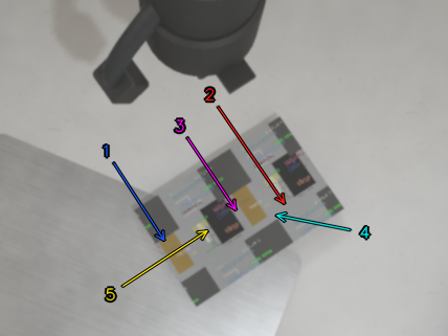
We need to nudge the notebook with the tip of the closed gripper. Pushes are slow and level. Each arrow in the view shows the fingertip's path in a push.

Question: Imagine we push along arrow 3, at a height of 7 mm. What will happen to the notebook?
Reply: It slides along with almost no turn.
